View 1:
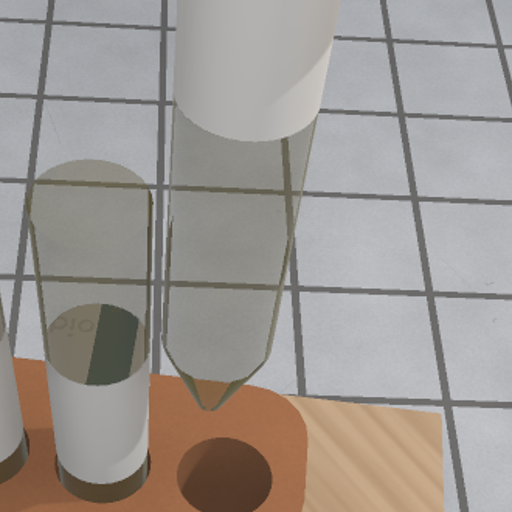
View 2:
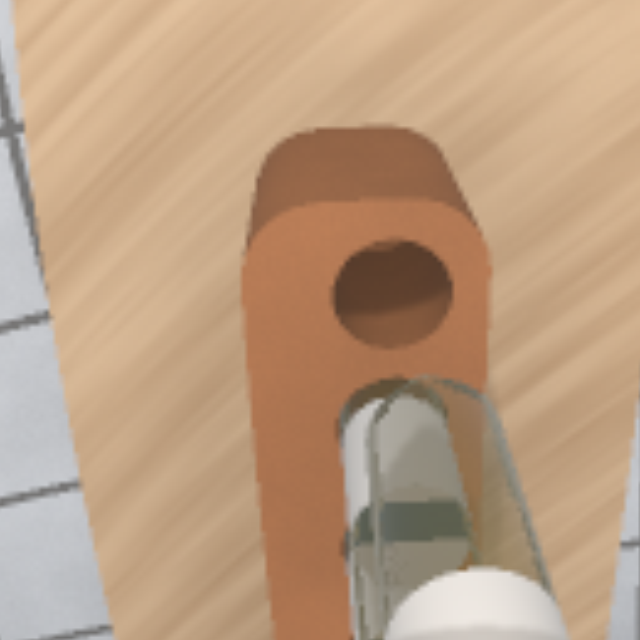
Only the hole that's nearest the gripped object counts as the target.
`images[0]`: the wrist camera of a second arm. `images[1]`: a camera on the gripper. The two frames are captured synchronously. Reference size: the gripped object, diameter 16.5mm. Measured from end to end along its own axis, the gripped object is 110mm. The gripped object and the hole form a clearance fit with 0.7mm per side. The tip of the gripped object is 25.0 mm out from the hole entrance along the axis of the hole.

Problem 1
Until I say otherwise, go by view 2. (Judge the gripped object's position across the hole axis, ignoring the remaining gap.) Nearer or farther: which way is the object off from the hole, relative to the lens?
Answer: Farther
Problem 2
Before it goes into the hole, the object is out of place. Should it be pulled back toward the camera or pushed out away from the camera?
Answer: Pulled back
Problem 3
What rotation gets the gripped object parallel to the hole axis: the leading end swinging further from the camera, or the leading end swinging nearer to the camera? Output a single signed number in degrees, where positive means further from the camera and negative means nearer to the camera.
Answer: 0
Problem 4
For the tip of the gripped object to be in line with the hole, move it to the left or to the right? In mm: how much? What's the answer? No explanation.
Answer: 1 mm left
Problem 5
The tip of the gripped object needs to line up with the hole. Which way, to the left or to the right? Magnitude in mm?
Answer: 1 mm left
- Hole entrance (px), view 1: (224, 476)
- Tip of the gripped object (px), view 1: (209, 401)
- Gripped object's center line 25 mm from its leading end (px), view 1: (223, 288)
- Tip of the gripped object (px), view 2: (424, 389)
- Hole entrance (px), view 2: (392, 295)
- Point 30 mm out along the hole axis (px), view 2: (409, 375)
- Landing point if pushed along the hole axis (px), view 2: (408, 320)
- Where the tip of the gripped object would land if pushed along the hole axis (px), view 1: (199, 484)
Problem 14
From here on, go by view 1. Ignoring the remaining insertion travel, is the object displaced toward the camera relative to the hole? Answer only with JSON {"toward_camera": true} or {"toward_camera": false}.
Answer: {"toward_camera": true}
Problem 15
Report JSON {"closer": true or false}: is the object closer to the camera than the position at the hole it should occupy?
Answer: {"closer": true}
